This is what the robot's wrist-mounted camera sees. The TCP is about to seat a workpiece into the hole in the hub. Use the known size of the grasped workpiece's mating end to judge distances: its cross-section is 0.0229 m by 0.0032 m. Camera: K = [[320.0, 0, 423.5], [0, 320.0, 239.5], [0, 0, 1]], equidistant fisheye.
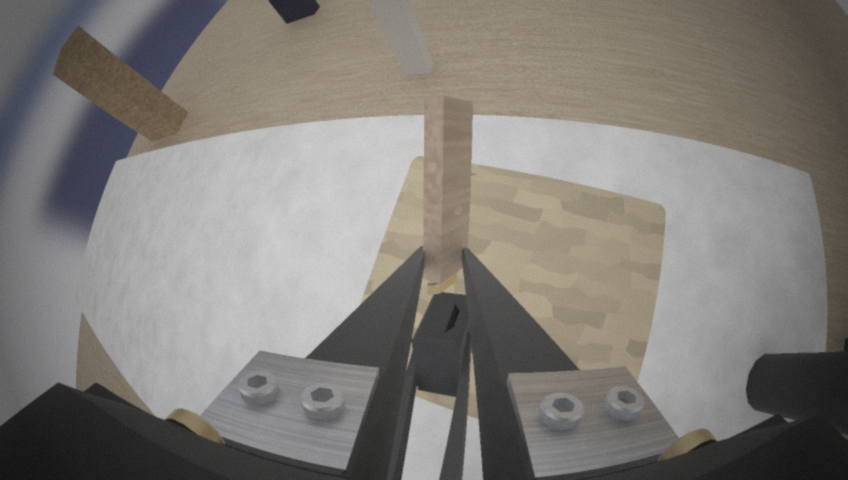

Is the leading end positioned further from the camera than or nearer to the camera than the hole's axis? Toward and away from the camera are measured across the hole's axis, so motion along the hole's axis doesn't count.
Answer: nearer
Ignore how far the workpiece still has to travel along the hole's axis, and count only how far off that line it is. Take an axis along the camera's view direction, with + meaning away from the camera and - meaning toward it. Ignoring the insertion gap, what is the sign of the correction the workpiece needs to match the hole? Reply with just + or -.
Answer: +
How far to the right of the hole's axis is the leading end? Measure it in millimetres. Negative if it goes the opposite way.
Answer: -3.5
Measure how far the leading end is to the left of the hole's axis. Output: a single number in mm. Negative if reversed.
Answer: +3.5
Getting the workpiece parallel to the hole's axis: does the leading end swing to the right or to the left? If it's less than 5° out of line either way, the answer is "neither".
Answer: neither
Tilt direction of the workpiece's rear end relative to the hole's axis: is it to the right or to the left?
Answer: right
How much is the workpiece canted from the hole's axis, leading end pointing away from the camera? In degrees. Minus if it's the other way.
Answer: -7
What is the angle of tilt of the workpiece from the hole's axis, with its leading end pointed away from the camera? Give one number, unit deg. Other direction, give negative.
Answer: -7
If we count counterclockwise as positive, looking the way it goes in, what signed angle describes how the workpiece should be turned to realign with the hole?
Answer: 17°
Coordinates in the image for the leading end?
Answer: x=445, y=286
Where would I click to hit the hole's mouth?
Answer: x=453, y=317
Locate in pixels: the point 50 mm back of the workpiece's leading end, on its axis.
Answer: x=449, y=168
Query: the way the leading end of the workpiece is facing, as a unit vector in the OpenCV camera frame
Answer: [-0.01, 0.94, 0.33]
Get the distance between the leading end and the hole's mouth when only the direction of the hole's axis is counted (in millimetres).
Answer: 31.2 mm
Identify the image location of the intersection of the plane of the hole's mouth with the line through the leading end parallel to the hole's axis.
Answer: x=447, y=338
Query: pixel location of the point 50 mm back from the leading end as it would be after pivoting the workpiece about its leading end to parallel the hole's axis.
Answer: x=440, y=171
